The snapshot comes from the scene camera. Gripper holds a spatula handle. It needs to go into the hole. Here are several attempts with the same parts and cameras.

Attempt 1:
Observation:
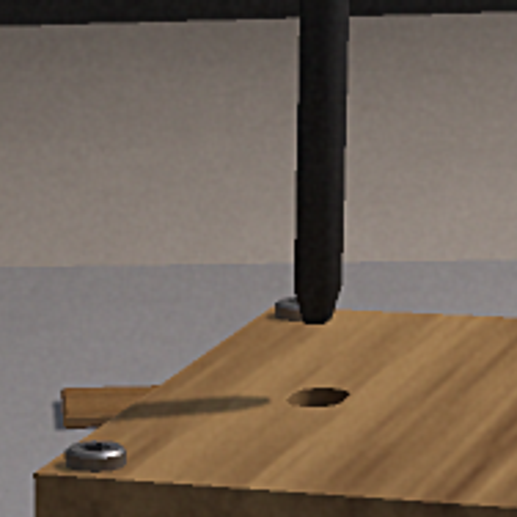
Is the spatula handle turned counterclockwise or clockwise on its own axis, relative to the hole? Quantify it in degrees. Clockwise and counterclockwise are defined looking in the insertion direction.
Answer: 0 degrees
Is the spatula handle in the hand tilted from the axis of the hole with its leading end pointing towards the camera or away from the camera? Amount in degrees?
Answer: 0 degrees
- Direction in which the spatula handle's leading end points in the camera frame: [0.05, 0.93, 0.36]
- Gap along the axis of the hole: 9.5 mm

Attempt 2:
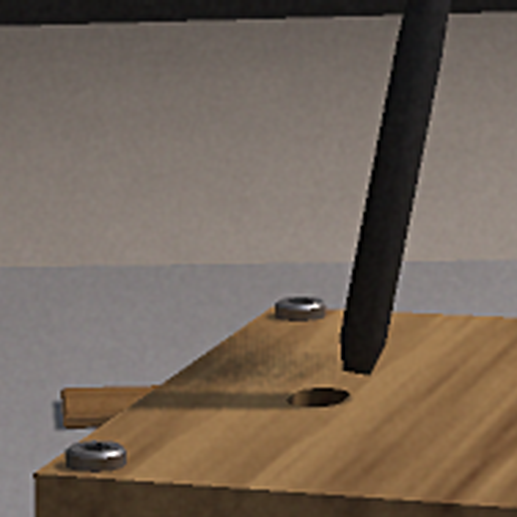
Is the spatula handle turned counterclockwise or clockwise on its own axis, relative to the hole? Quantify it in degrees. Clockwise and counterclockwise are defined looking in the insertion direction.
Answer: 0 degrees
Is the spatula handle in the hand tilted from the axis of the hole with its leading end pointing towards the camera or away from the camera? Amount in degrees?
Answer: 14 degrees towards
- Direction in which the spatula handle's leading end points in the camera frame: [-0.16, 0.98, 0.15]
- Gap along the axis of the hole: 3.3 mm

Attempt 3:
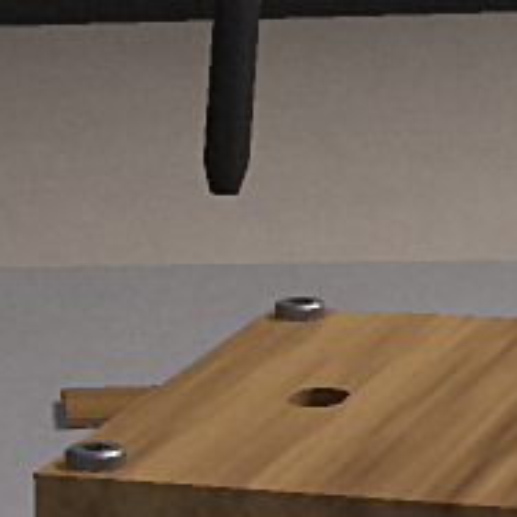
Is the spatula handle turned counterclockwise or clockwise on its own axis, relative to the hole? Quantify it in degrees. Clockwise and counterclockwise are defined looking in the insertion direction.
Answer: 0 degrees
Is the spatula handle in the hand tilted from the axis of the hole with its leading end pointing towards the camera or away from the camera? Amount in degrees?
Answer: 12 degrees towards
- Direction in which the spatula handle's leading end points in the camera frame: [-0.04, 0.99, 0.16]
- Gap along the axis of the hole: 21.0 mm

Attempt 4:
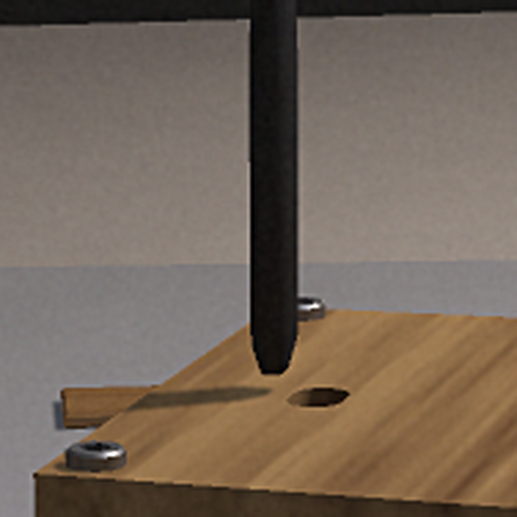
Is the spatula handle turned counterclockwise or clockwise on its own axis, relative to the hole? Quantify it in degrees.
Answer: 1 degree counterclockwise
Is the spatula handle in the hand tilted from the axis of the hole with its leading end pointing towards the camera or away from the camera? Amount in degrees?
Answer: 2 degrees away
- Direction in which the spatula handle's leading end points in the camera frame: [0.08, 0.92, 0.39]
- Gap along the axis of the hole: 2.6 mm
